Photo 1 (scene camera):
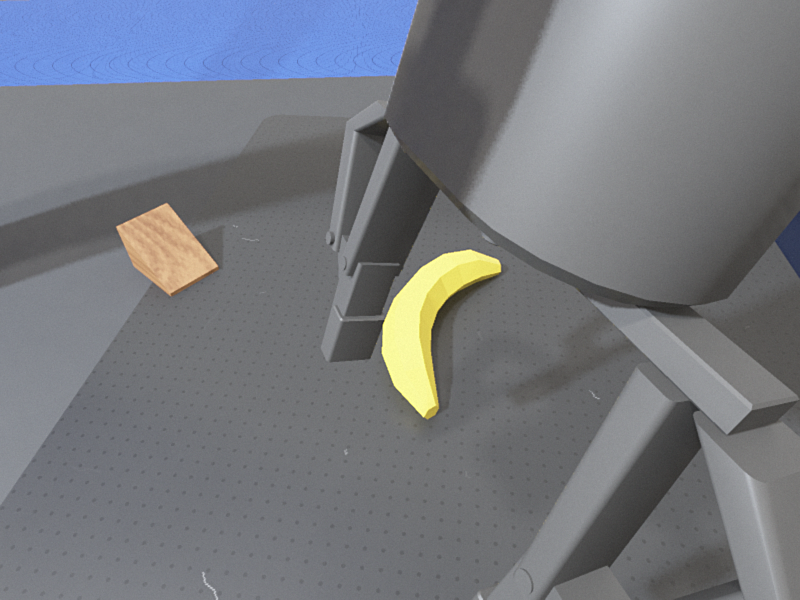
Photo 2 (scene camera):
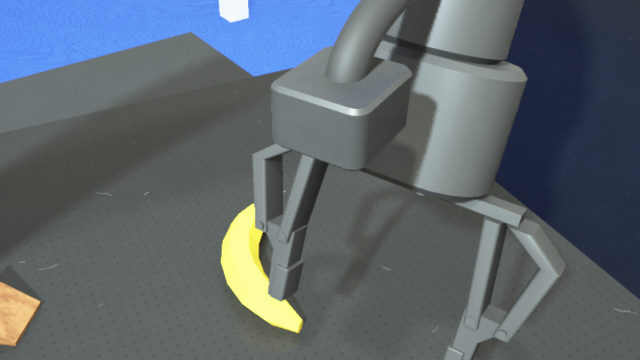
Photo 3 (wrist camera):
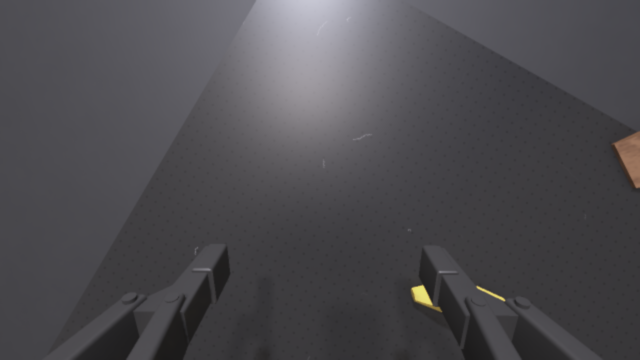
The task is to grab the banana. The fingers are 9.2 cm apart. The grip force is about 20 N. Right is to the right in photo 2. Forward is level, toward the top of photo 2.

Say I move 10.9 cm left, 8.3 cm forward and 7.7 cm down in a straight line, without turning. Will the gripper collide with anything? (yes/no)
no
